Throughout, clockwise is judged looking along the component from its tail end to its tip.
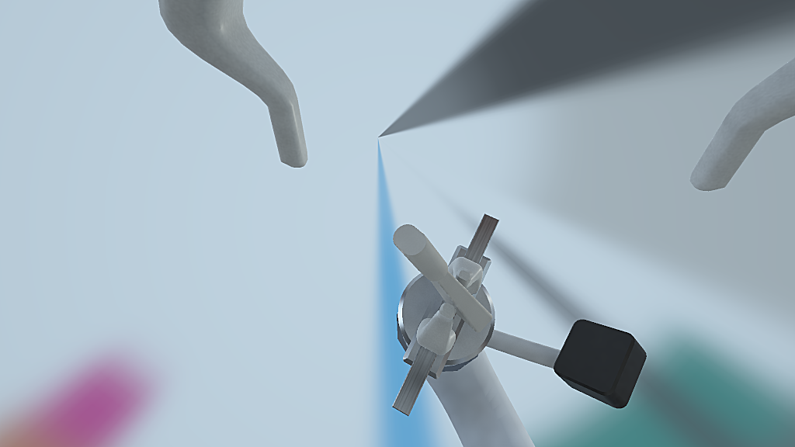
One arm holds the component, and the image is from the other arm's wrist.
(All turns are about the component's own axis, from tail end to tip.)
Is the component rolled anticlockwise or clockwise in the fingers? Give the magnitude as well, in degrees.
anticlockwise, 19.5°

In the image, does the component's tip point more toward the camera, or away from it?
toward

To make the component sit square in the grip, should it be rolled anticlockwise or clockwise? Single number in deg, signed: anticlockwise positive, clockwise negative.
-19.5
